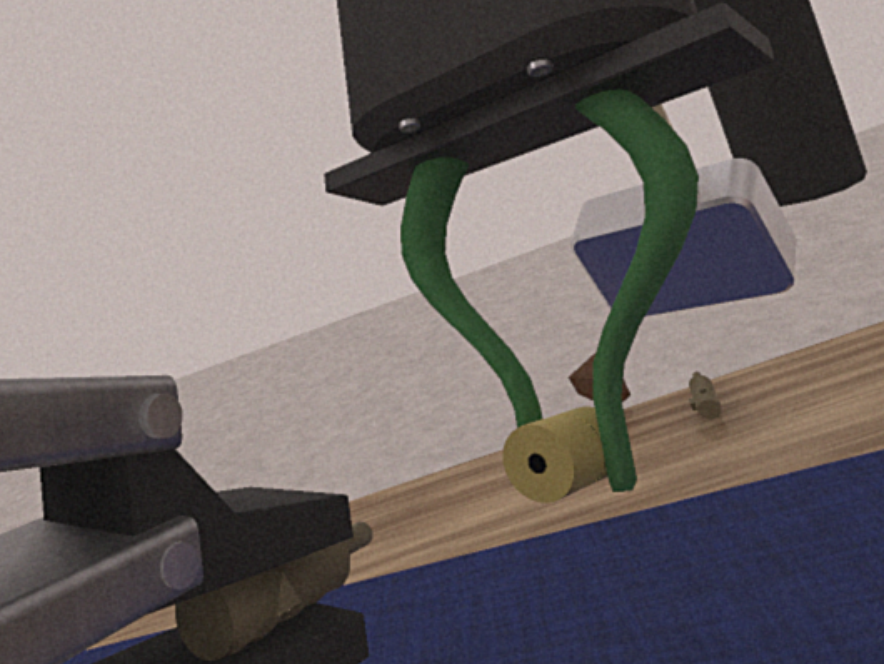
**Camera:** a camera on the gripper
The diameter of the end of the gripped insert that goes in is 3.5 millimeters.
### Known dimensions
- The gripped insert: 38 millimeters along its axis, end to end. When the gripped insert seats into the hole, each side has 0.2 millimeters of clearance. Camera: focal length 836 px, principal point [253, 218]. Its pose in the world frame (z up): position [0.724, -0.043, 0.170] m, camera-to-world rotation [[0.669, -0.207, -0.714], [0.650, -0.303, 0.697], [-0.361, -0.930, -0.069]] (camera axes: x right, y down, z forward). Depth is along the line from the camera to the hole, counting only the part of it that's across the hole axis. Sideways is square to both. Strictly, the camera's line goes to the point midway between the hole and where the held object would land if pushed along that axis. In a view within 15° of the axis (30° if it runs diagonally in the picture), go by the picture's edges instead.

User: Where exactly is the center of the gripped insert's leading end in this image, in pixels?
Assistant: [362, 532]

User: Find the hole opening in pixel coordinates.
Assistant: [537, 463]

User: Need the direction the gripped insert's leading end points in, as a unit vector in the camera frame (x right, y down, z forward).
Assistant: [0.59, 0.04, 0.81]

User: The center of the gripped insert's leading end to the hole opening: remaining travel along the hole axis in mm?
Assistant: 52.7 mm

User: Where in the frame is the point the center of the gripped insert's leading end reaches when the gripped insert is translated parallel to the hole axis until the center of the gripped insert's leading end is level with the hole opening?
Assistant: [536, 464]

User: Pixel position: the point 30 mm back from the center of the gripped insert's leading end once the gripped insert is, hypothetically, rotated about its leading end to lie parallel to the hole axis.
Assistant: [211, 593]

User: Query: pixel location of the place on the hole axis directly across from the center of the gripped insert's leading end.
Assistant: [363, 532]

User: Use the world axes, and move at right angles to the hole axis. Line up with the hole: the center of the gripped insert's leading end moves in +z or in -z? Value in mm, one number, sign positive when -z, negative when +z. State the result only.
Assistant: -0.1

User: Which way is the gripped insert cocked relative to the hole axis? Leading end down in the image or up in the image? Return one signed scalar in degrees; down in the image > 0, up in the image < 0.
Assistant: -4

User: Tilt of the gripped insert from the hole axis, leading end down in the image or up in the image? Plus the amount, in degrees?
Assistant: Up, 4°

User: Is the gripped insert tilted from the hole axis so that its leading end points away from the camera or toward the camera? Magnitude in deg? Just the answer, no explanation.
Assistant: Away, 10°

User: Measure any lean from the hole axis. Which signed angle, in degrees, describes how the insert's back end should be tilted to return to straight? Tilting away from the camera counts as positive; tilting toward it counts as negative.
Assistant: +10°

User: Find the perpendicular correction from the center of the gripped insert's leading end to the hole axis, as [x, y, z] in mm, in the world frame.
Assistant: [0.2, 0.0, 0.1]

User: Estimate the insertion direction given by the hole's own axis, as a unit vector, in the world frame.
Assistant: [0.00, 0.95, -0.31]
